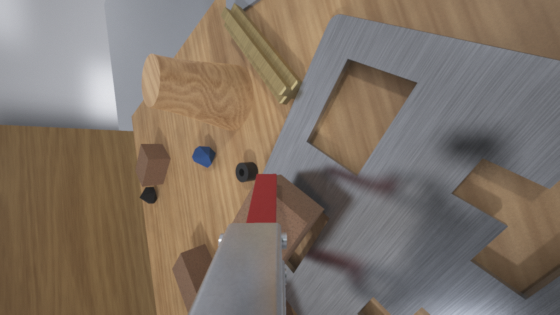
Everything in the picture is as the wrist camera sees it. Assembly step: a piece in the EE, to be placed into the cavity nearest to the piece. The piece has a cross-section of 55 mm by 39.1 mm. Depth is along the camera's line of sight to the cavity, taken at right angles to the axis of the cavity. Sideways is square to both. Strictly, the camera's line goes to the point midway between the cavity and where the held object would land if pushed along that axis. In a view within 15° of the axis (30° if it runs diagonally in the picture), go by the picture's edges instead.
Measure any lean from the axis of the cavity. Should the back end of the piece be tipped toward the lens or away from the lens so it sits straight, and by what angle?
Away from the lens, 11°
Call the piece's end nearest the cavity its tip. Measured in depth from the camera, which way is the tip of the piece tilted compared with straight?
Away from the camera
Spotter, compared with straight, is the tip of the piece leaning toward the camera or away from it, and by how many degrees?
Away from the camera, 11°
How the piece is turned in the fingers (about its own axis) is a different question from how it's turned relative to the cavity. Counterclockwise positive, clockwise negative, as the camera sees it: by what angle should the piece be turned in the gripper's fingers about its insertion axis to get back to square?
23°
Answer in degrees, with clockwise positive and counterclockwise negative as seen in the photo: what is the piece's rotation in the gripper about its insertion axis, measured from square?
+23°
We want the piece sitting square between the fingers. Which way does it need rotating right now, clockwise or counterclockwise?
It needs rotating counterclockwise, by 23°.
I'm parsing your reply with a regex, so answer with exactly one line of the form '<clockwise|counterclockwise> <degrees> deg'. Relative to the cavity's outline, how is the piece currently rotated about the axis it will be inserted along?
clockwise 2 deg
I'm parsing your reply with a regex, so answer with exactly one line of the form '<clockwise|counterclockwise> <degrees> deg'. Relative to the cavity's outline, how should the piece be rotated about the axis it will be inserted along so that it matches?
counterclockwise 2 deg
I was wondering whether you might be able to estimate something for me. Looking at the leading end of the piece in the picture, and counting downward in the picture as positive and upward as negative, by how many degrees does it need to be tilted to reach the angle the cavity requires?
+5°
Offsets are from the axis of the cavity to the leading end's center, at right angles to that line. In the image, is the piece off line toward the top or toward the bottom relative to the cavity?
Toward the top
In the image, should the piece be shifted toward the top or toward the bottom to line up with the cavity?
Toward the bottom
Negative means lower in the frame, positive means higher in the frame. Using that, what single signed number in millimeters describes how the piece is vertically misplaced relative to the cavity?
+6.7 mm
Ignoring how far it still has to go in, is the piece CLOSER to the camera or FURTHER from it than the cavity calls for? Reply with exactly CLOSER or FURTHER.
CLOSER
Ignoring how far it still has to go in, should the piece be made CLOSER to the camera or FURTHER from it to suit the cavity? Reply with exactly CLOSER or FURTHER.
FURTHER
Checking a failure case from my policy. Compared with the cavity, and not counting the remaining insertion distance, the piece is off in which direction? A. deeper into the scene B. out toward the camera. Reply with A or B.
B
